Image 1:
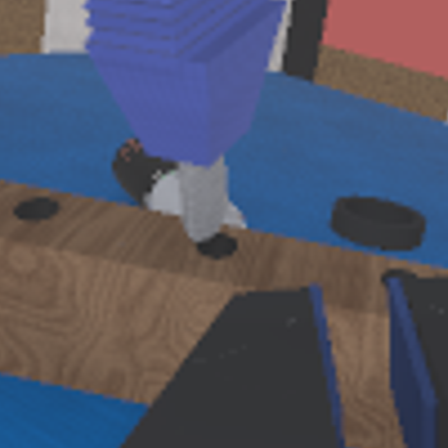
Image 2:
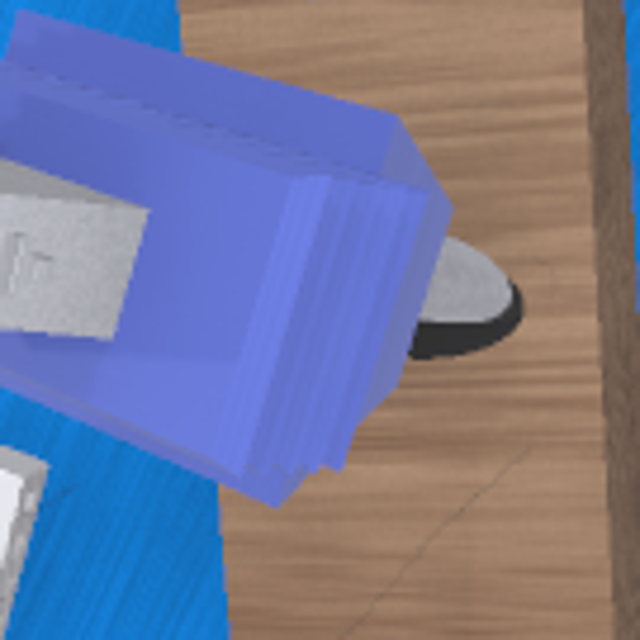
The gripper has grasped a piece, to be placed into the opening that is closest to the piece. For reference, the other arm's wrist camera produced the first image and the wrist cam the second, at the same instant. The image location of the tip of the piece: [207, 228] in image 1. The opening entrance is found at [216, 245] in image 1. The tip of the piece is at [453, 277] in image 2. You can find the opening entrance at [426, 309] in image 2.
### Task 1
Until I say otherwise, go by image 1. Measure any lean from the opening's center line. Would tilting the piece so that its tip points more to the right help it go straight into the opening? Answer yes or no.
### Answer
no
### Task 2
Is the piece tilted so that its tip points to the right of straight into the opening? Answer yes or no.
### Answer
yes
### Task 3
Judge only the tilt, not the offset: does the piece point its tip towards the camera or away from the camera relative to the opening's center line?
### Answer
Away
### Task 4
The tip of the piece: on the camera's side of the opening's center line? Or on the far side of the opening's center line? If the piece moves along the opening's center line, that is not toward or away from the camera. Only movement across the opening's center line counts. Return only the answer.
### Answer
Far side
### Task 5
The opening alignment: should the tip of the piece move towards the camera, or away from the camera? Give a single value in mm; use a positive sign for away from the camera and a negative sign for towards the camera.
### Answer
-3.6
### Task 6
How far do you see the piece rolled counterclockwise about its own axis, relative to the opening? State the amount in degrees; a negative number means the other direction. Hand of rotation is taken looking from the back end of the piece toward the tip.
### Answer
-19
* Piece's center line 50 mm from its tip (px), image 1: [188, 28]
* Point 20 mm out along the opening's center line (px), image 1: [230, 163]
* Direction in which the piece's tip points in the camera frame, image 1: [0.07, 0.83, 0.55]
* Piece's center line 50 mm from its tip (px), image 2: [152, 246]
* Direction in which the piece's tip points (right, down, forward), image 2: [0.66, 0.00, 0.75]
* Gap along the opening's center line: 2.5 mm
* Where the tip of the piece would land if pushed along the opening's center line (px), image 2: [458, 273]
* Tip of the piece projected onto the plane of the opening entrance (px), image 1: [205, 238]
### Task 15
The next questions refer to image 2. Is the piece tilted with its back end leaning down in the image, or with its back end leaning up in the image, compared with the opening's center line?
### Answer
Up
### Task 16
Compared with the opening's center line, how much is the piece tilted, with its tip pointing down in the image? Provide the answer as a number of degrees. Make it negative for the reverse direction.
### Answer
9
